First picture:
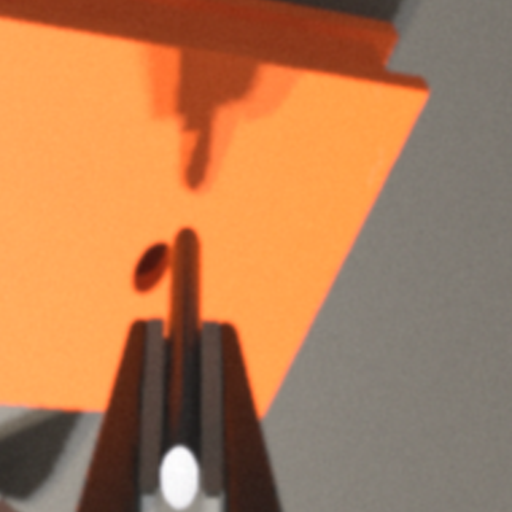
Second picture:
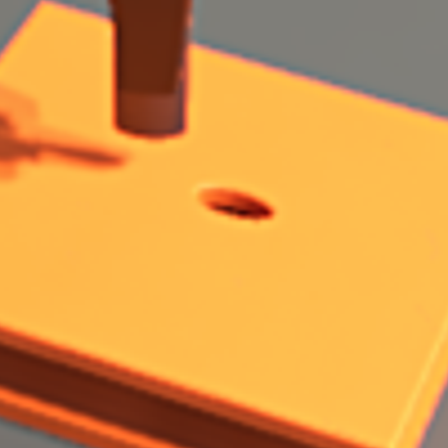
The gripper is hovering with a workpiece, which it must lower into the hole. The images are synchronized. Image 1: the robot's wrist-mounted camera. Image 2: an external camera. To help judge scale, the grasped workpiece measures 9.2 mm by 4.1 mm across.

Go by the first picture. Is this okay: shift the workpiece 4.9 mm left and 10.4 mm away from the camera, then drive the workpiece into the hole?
No. Swing the workpiece's tail end 10° right and 5° away from the camera, pivoting on its tip. Twist it 18° clockwise, as seen from its tail end. Then make that move, and push it straight in.
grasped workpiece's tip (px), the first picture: (186, 251)
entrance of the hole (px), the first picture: (152, 268)
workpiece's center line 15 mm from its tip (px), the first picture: (183, 355)
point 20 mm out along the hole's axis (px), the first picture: (174, 408)
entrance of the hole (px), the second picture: (234, 202)
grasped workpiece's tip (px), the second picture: (150, 128)
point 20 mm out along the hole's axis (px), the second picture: (251, 71)
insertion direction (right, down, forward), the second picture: [-0.09, 0.77, 0.63]
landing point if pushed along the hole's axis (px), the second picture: (145, 175)
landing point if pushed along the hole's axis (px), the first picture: (177, 207)
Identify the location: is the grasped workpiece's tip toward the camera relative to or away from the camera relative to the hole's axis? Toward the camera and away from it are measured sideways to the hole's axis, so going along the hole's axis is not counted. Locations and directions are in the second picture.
away
